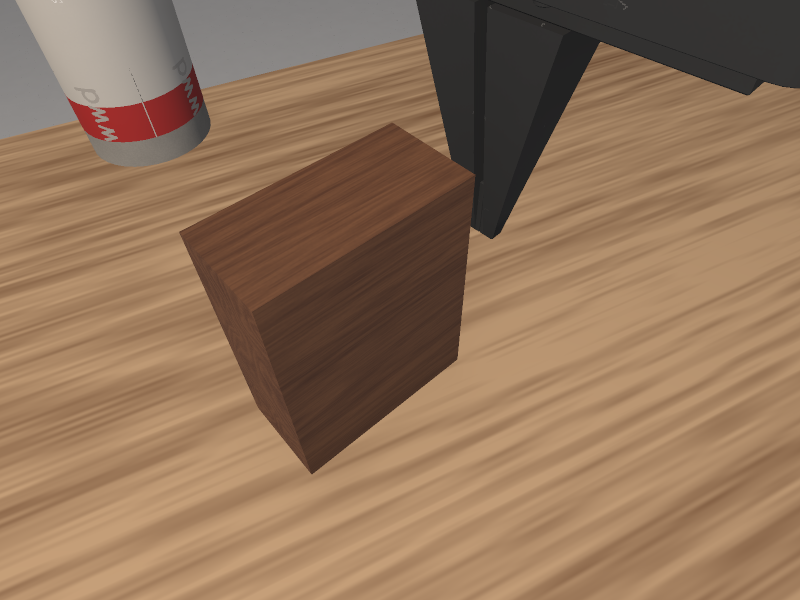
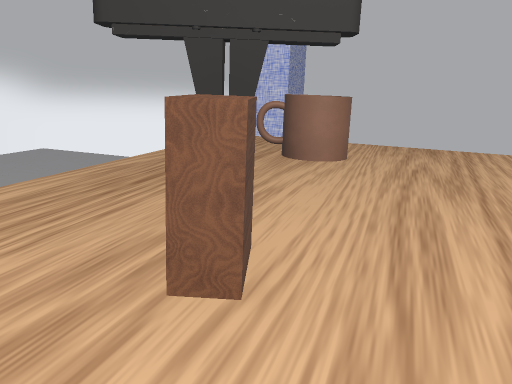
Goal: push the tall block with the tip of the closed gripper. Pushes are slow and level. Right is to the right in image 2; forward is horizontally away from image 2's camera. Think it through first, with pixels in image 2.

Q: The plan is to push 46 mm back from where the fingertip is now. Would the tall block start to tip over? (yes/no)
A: Center of mass: (216, 185)
Path: (224, 179) to (218, 197)
The push is 33 mm up, and the edge of the base is 34 mm past the center of mass.
Tipping takes table friction over about 1.0, and most tables have less.
Answer: no
